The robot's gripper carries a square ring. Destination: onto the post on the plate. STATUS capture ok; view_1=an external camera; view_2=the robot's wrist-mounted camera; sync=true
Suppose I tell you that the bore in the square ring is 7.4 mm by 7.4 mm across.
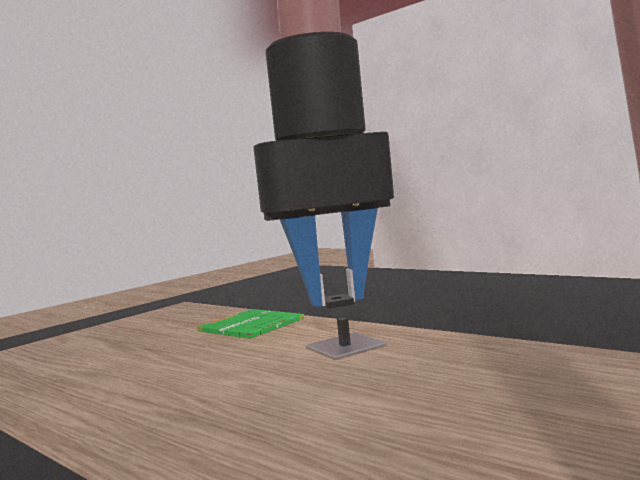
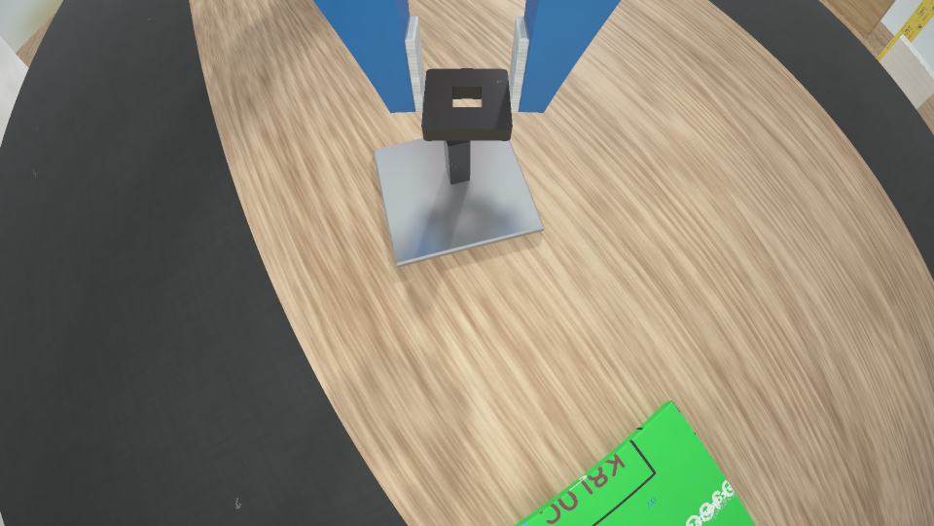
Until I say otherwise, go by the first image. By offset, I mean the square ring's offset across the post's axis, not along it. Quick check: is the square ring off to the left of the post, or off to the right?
It's off to the left.

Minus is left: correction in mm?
3.1 mm

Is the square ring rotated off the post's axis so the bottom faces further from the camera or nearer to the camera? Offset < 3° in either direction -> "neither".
neither

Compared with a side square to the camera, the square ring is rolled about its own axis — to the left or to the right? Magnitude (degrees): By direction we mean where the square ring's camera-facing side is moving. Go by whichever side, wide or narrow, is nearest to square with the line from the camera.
15° right

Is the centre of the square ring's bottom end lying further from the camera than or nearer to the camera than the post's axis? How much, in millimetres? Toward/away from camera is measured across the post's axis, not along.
0.3 mm nearer

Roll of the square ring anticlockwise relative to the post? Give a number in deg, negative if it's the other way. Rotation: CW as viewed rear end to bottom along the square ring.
-15
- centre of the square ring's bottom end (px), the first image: x=337, y=304
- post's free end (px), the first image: x=342, y=318
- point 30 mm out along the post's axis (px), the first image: x=338, y=280
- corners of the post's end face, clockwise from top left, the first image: x=336, y=319, x=343, y=317, x=348, y=318, x=341, y=320
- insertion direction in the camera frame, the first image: [0.10, 0.99, 0.10]
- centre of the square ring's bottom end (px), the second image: x=466, y=109
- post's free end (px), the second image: x=456, y=135
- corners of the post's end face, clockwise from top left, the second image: x=442, y=129, x=464, y=124, x=470, y=141, x=447, y=146
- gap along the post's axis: 11.9 mm
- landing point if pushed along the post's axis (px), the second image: x=467, y=136
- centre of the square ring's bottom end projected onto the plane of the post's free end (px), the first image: x=338, y=319
